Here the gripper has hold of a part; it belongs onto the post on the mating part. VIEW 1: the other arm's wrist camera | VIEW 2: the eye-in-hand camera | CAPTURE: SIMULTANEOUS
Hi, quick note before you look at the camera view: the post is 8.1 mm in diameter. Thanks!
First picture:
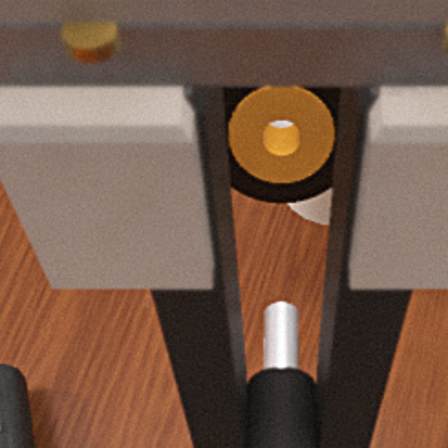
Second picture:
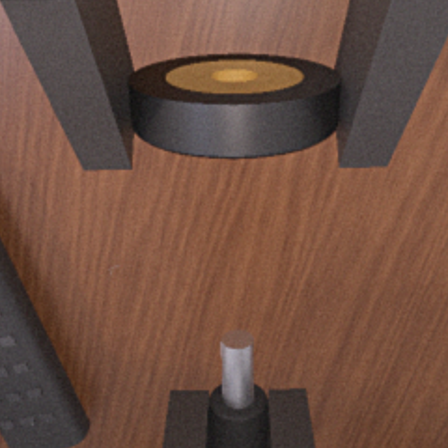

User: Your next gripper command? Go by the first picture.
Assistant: It's lined up and straight, so slide it straight on.
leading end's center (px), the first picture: x=281, y=138
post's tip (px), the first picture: x=281, y=314
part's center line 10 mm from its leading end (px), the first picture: x=281, y=110
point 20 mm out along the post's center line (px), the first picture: x=281, y=245
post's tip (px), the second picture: x=237, y=339
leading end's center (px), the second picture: x=235, y=124
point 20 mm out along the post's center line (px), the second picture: x=236, y=270
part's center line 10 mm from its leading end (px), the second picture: x=234, y=76
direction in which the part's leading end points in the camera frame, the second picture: [0.01, 0.89, 0.45]
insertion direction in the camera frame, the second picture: [0.01, 0.89, 0.45]
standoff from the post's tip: 55.4 mm
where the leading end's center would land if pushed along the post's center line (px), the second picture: x=237, y=339
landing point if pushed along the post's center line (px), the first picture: x=281, y=314
